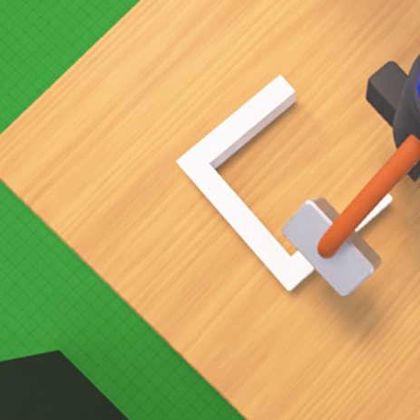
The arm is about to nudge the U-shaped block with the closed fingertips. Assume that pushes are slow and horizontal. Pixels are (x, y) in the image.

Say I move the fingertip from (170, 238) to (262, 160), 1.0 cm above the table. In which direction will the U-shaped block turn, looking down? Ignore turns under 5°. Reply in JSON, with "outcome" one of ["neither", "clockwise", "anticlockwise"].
{"outcome": "clockwise"}
